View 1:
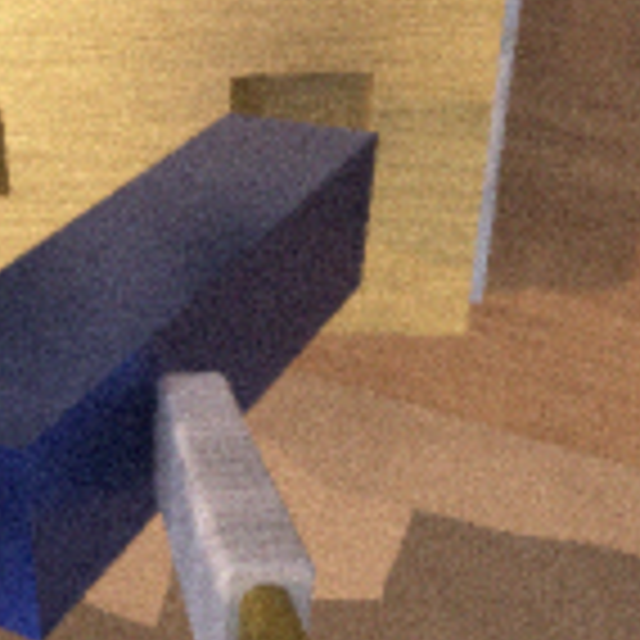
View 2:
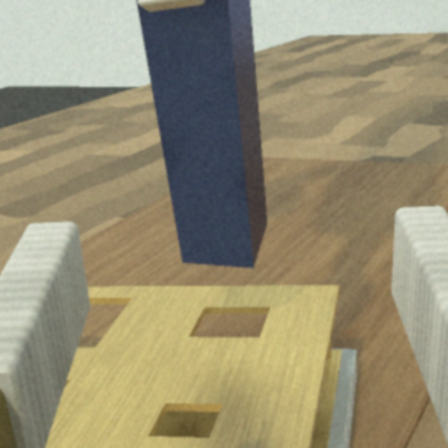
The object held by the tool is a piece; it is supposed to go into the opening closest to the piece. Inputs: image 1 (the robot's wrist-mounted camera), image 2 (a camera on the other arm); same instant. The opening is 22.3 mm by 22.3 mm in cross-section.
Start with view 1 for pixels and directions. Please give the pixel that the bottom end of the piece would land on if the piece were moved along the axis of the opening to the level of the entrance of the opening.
[307, 149]
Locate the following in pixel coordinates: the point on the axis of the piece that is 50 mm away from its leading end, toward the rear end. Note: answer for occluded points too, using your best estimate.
[118, 355]
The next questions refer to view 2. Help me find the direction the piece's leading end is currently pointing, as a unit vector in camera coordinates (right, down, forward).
[0.06, 0.73, 0.68]
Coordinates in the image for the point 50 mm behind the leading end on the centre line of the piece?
[207, 94]
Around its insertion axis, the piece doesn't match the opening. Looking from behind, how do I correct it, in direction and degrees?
Counter-clockwise by 3°
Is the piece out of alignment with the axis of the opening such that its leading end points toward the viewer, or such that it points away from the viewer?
Away
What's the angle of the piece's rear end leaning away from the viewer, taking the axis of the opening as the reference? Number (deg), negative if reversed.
-19
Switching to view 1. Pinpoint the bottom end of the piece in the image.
[295, 199]
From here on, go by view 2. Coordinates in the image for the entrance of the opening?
[230, 321]
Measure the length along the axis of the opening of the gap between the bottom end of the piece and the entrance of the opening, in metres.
0.0261 m
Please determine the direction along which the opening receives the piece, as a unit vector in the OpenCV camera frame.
[0.07, 0.91, 0.41]
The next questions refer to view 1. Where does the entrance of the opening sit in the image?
[298, 146]
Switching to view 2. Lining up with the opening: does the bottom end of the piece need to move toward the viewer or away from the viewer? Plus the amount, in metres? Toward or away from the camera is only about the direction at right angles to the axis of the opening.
Toward, 0.0012 m
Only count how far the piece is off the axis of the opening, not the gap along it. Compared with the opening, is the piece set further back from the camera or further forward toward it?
Further back
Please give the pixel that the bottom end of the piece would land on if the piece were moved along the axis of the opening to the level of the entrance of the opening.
[233, 319]
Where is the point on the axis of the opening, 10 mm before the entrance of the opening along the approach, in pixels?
[228, 292]
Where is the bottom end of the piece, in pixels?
[225, 242]
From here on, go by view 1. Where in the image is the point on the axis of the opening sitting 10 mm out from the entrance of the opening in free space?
[293, 164]
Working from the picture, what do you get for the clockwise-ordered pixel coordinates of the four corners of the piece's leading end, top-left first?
[228, 112], [378, 132], [361, 285], [223, 257]
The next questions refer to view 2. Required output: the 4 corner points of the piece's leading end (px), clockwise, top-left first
[200, 218], [267, 223], [253, 268], [182, 263]
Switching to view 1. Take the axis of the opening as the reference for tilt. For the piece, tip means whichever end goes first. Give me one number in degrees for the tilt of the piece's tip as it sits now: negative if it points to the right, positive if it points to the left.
-18°
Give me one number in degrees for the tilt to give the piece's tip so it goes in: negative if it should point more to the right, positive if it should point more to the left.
+18°
